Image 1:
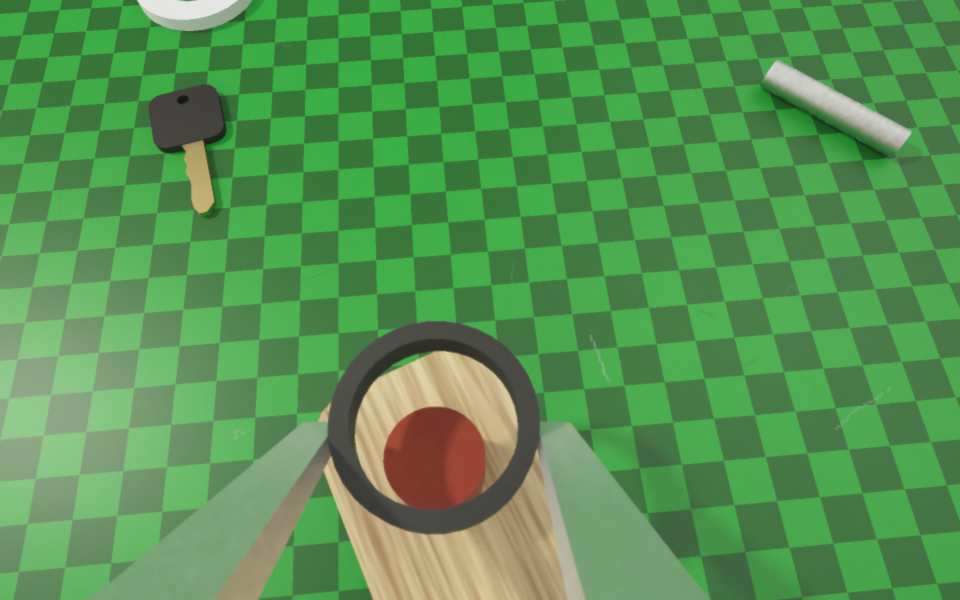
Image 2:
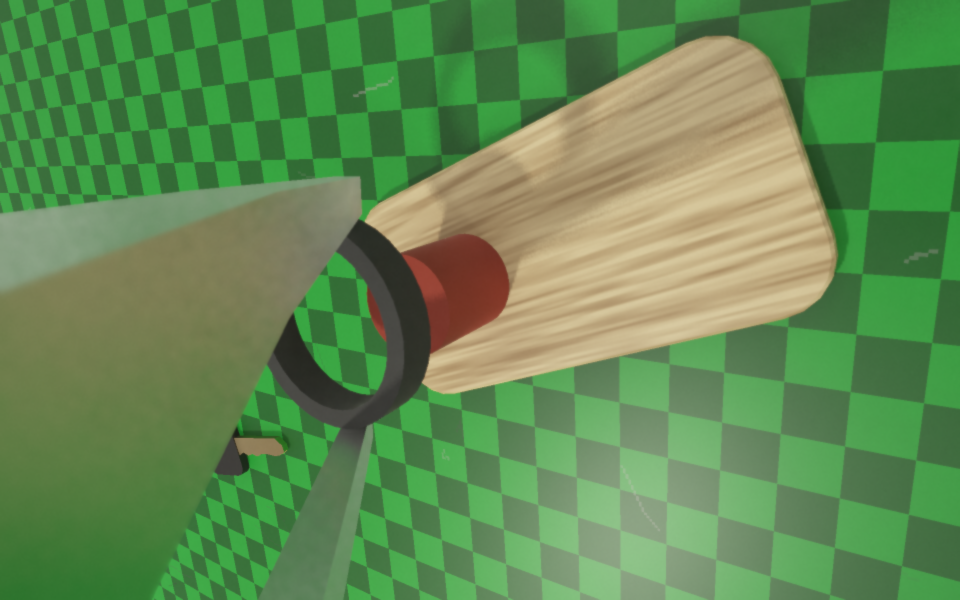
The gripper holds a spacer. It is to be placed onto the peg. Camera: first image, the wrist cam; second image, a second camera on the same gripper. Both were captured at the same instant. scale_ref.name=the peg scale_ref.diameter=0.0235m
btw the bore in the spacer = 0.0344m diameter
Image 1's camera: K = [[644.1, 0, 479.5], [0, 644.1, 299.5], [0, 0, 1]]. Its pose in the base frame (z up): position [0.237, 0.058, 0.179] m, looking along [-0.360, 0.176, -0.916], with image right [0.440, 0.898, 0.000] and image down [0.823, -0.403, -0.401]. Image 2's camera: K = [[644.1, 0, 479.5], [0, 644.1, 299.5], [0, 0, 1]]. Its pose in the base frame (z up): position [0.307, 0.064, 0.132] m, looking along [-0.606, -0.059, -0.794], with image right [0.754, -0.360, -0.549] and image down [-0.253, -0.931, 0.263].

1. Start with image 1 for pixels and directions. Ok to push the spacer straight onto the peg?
Yes. It's lined up and straight, so guide it straight on.
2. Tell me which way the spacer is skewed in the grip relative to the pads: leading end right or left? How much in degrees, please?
0 degrees
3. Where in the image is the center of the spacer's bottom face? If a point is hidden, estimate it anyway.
(436, 428)
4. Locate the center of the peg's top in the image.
(434, 456)
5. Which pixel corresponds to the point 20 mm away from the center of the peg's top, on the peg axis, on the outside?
(428, 438)
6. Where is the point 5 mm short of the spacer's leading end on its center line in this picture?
(434, 422)
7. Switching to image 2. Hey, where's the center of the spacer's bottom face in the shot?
(349, 316)
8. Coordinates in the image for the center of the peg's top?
(406, 306)
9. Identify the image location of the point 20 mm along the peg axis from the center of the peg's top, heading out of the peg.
(341, 334)
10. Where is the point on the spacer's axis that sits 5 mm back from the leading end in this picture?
(331, 323)
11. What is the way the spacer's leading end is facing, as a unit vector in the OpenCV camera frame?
[0.55, -0.26, 0.79]
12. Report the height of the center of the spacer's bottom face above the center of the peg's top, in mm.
14.0 mm
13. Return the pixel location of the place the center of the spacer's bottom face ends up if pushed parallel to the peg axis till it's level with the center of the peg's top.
(394, 298)
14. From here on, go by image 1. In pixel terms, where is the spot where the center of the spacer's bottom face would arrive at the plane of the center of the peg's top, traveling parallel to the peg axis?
(440, 441)
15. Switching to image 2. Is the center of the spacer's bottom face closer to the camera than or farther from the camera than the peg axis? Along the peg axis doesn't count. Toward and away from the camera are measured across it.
farther
